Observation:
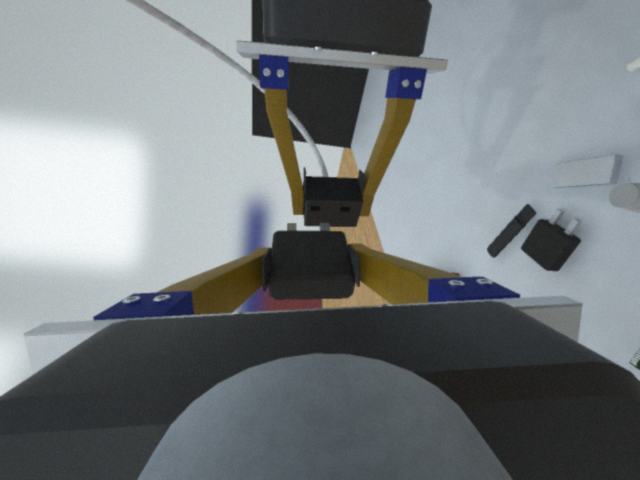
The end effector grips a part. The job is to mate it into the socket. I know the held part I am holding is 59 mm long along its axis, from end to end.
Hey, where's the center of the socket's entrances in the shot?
(330, 208)

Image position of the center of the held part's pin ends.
(308, 225)

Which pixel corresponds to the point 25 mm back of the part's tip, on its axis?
(309, 248)

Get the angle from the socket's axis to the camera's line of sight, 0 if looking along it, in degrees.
43 degrees

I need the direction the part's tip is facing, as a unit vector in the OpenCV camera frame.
[-0.07, -0.62, 0.78]

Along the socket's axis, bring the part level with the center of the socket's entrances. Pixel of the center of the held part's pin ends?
(307, 208)

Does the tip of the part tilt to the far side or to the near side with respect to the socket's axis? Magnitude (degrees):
far side, 11 degrees

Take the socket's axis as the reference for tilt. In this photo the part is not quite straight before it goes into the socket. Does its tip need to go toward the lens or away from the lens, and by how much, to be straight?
Toward the lens, 11°

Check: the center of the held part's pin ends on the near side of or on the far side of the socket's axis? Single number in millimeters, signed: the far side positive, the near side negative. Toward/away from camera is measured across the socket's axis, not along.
-2.6

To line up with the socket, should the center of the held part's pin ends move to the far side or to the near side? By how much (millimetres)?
far side, 2.6 mm

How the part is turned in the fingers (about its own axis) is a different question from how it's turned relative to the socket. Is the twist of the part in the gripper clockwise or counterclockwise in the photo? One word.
clockwise

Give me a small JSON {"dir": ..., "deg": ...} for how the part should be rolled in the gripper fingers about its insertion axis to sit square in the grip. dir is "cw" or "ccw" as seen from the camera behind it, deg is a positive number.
{"dir": "ccw", "deg": 4}

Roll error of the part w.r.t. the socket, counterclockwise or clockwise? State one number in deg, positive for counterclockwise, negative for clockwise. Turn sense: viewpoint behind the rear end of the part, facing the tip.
1

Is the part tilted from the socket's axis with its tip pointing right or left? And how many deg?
left, 1 degree
